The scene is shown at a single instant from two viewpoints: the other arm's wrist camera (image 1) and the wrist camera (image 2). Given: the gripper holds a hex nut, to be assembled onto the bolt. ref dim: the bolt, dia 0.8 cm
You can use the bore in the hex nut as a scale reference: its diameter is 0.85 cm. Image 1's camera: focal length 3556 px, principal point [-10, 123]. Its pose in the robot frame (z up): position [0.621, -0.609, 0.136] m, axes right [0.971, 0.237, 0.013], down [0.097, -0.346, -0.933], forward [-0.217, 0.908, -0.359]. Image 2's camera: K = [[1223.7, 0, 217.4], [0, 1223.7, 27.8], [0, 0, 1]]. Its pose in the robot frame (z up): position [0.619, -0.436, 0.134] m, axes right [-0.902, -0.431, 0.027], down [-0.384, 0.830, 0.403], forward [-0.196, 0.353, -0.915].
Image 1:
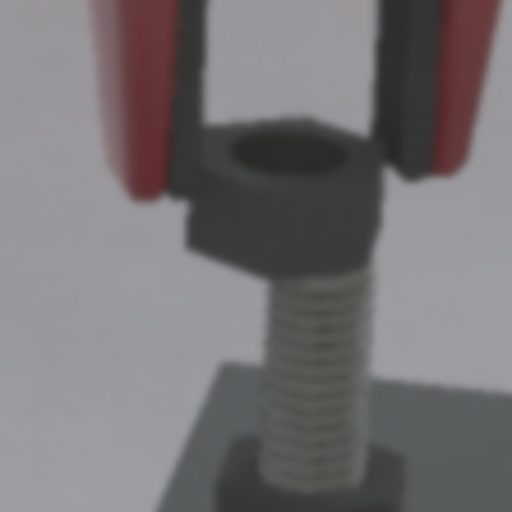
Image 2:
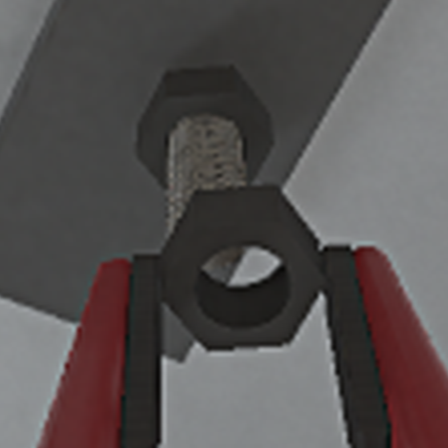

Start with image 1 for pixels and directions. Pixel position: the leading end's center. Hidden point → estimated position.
[283, 241]
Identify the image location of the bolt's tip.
[322, 258]
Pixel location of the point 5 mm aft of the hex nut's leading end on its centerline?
[287, 176]
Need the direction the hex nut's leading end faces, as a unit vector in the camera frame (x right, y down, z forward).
[-0.02, 0.93, 0.38]
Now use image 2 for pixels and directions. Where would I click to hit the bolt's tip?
[208, 237]
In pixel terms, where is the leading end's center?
[239, 245]
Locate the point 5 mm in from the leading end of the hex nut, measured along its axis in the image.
[242, 276]
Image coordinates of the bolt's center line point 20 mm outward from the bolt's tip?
[213, 380]
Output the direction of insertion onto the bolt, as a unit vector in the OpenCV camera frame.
[-0.03, -0.40, 0.91]
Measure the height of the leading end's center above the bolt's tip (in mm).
1.5 mm
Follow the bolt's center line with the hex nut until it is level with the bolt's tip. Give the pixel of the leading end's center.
[239, 236]
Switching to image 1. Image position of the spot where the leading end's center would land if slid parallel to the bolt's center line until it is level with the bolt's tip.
[282, 261]
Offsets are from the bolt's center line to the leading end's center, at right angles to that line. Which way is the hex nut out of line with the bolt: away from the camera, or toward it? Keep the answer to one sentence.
It is out of line toward the camera.
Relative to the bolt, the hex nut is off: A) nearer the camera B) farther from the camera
A
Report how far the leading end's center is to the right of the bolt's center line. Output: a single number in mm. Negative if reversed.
-2.7
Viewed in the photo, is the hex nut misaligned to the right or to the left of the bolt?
Left
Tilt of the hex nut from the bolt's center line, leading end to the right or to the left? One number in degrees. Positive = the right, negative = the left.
0
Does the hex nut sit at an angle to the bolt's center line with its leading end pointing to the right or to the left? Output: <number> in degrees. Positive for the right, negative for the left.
0
